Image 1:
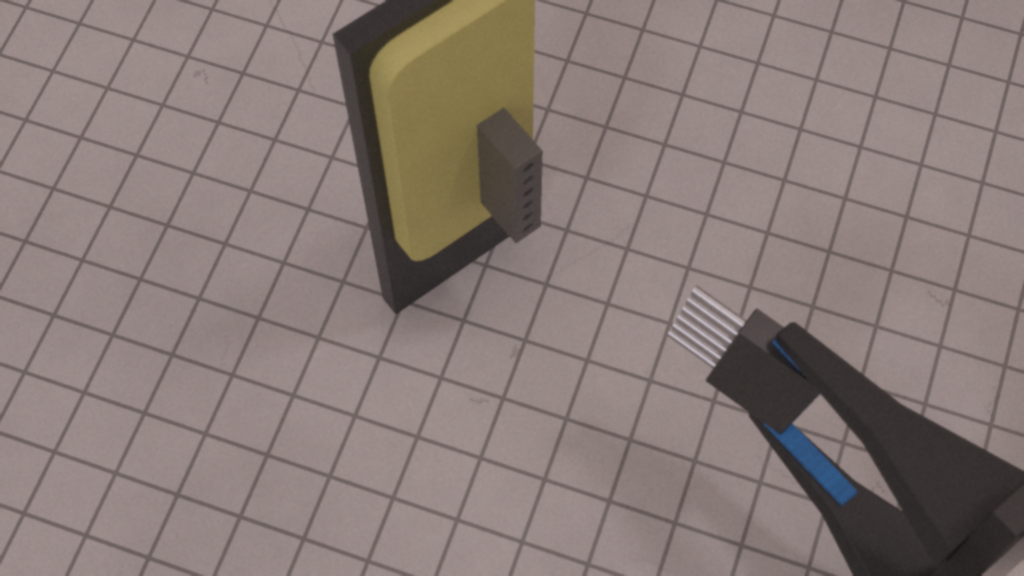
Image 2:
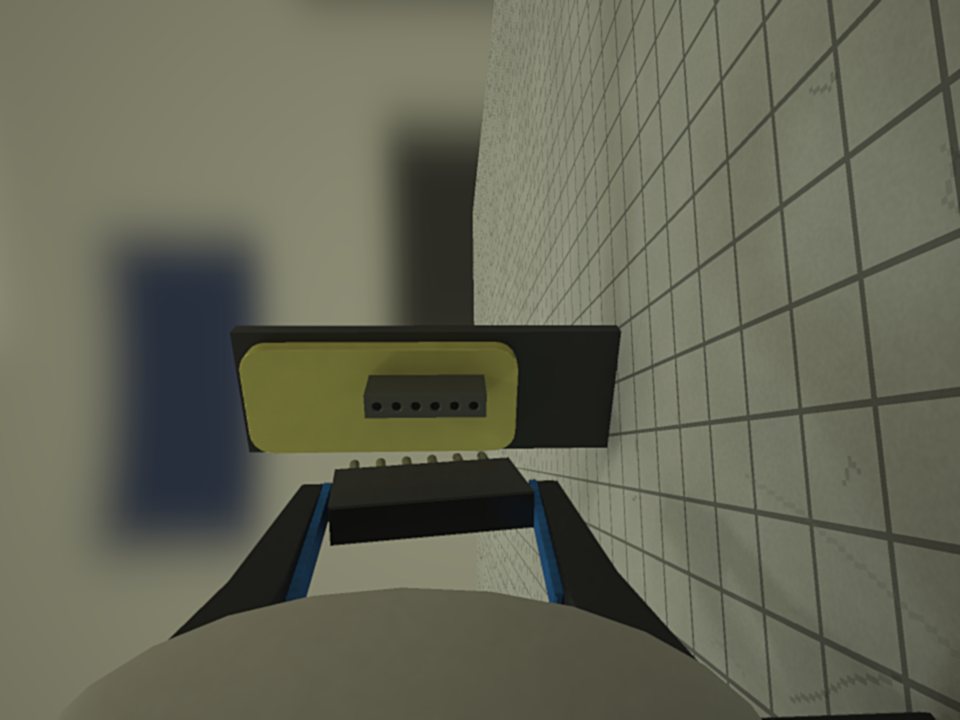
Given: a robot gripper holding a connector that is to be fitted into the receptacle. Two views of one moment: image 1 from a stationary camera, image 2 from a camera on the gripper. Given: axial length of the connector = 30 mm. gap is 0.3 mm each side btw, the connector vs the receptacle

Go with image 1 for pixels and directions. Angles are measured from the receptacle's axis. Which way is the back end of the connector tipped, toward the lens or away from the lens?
Away from the lens

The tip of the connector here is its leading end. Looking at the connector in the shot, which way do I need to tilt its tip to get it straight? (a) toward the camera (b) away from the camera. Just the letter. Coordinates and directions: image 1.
b

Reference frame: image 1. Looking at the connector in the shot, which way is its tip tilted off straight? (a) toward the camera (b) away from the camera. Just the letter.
a

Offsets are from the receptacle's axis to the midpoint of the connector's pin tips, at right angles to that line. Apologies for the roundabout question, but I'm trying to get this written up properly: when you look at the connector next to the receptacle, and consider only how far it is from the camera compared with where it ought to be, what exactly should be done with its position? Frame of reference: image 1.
Move it closer to the camera

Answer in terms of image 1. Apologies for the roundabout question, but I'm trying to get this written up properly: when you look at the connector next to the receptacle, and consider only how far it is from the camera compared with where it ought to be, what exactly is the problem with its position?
It's too far from the camera

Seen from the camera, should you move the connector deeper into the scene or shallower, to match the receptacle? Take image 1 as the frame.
Shallower

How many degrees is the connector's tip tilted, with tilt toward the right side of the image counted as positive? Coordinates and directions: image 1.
-13°

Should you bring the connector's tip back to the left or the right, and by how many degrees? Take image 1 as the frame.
The right, 13°

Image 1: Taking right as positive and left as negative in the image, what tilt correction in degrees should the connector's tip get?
13°

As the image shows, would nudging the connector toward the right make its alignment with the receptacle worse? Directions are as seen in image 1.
Yes
